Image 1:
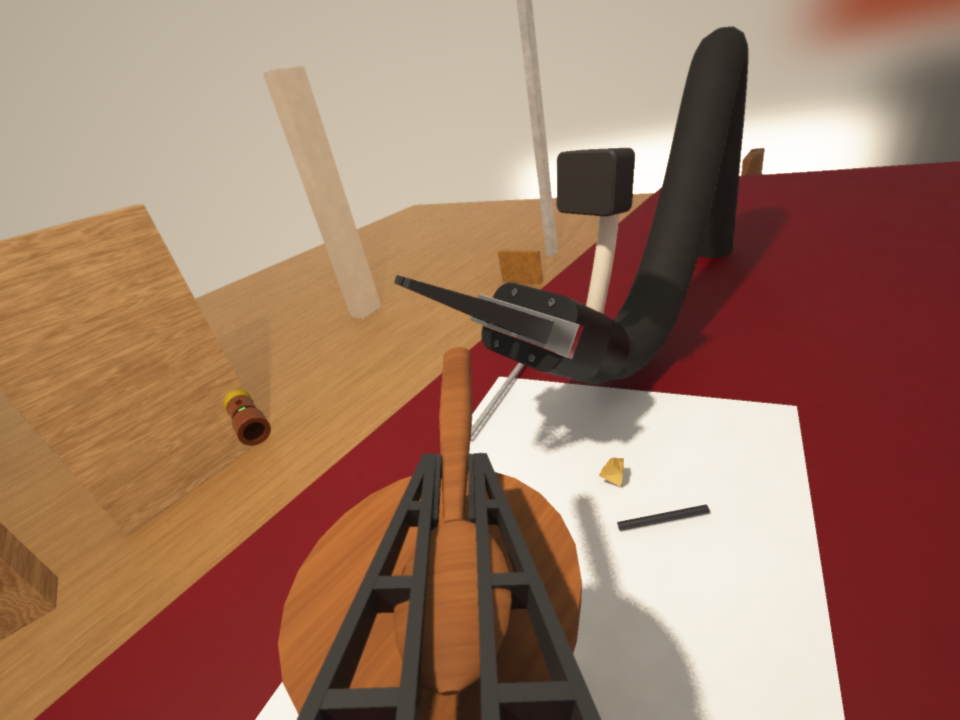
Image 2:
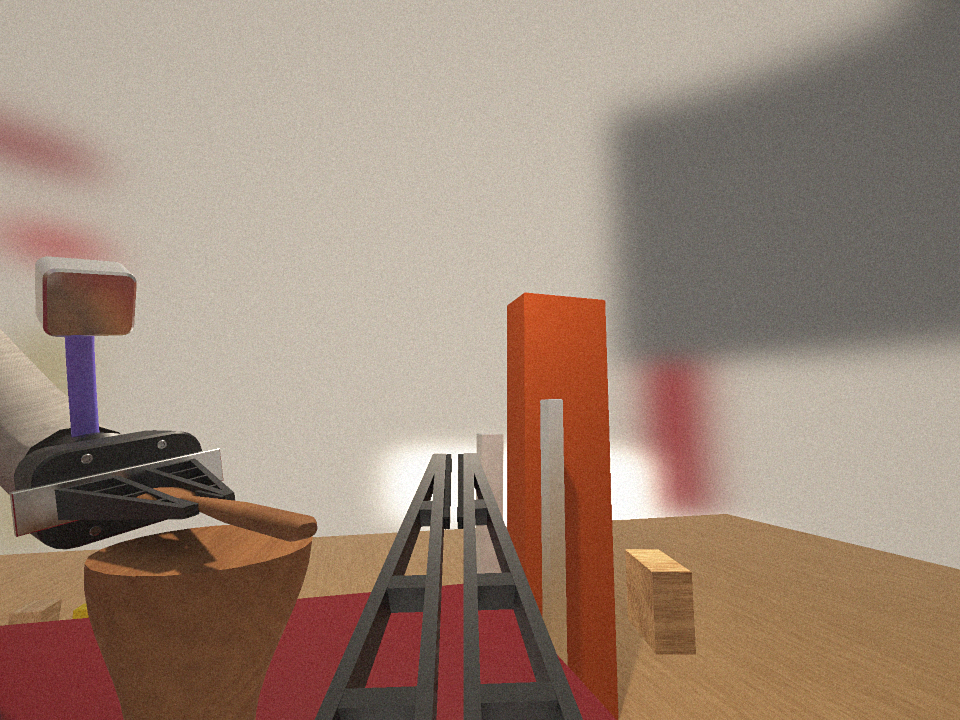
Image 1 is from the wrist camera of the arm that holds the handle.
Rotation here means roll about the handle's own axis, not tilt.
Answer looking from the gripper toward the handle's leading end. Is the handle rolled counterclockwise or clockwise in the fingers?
counterclockwise
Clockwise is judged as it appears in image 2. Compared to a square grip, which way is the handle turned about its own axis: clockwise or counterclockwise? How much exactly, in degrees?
clockwise, 11°
